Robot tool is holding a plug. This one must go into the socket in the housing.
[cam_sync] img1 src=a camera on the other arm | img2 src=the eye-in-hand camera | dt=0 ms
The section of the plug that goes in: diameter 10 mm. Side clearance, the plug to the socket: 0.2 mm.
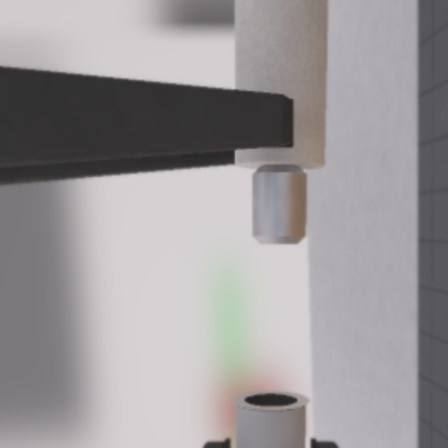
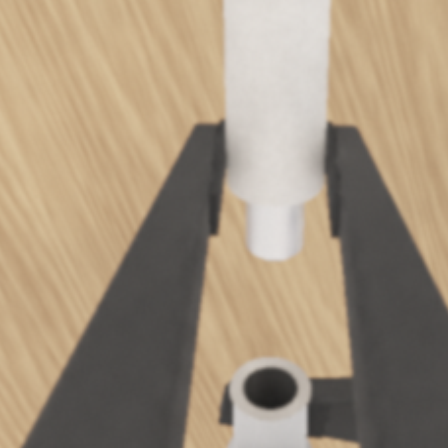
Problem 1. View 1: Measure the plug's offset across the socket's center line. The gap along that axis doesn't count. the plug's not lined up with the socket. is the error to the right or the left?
to the right
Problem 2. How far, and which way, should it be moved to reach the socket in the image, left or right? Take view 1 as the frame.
1 mm left
